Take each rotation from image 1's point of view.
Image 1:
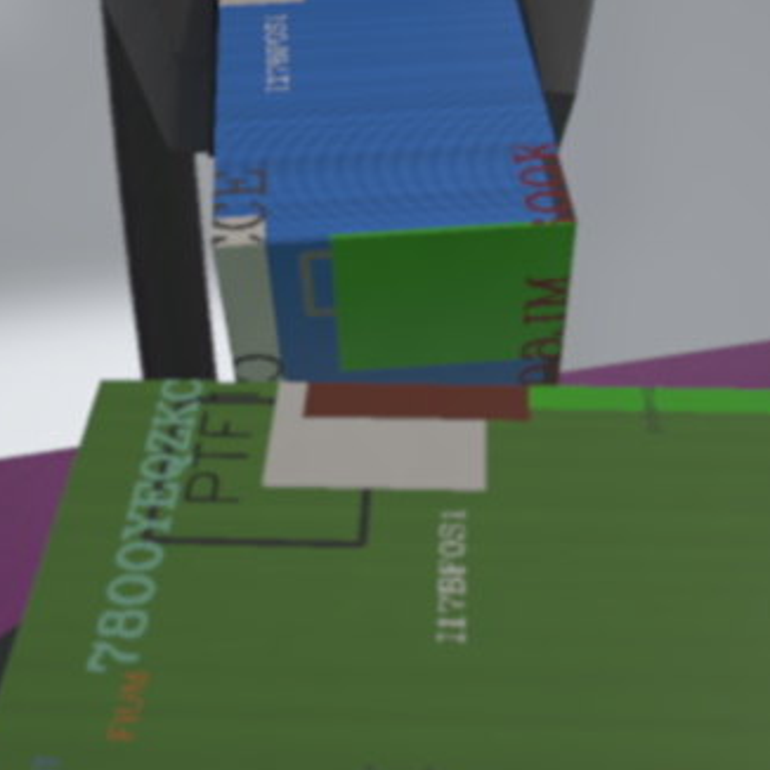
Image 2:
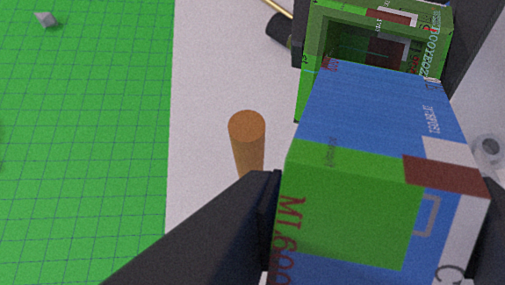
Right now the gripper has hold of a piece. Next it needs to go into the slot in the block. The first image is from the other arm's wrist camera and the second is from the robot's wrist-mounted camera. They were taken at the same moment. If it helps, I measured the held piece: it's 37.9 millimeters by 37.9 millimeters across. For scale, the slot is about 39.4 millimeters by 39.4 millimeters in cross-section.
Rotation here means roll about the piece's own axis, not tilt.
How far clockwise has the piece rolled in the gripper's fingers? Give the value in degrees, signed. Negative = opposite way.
-11
